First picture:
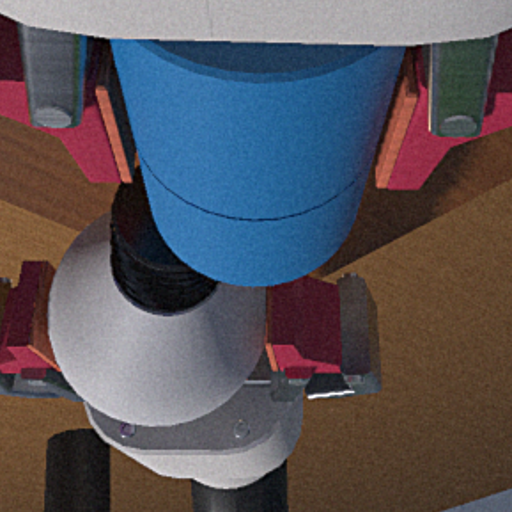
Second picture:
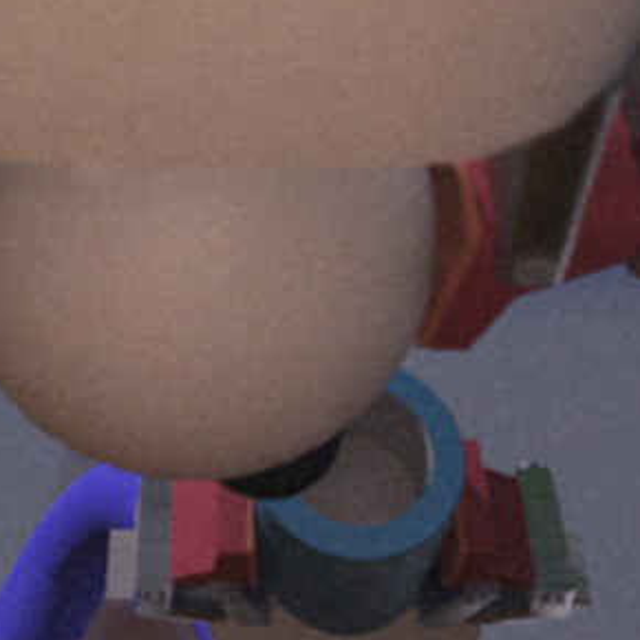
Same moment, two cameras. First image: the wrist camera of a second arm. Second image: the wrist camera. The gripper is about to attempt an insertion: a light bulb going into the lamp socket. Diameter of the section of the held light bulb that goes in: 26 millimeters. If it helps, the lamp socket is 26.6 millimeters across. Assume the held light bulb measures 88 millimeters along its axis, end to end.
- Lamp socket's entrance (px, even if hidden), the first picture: x=254, y=185
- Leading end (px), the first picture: x=176, y=208
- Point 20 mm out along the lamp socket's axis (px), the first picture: x=253, y=229
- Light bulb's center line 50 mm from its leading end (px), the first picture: x=163, y=295
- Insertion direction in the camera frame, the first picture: [0.02, -0.54, -0.84]
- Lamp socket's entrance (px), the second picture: x=356, y=451
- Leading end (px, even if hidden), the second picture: x=269, y=430
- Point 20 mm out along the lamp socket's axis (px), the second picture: x=363, y=405
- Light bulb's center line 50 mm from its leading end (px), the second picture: x=206, y=275
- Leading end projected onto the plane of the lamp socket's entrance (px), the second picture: x=271, y=455
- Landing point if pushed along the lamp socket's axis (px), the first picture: x=171, y=180

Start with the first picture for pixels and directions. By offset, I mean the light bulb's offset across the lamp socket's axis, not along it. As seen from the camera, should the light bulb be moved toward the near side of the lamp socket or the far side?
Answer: near

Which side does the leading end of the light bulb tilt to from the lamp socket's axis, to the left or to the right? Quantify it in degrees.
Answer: Right, 8.2 deg

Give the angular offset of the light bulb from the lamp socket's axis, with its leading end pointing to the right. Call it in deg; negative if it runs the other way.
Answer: +8.2
